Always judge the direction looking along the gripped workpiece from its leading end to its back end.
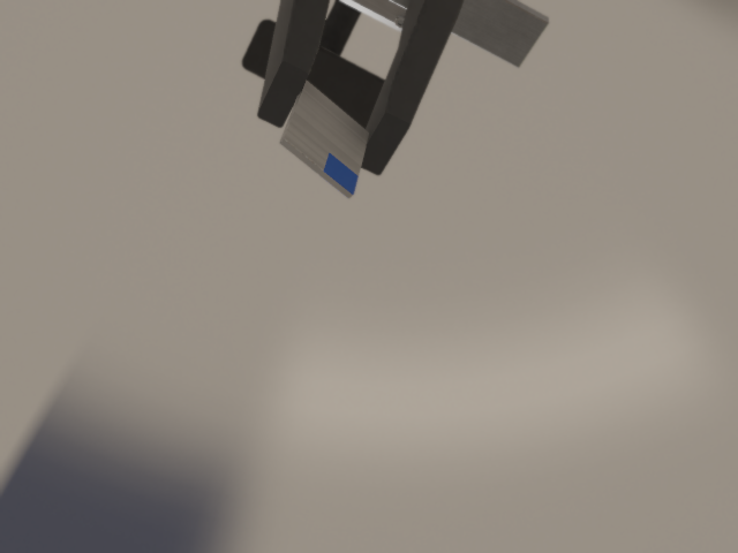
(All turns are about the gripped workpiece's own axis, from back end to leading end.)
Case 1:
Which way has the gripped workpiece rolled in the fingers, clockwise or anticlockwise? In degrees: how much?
Clockwise, 16°
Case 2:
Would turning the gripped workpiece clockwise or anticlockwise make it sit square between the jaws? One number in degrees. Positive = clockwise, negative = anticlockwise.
-16
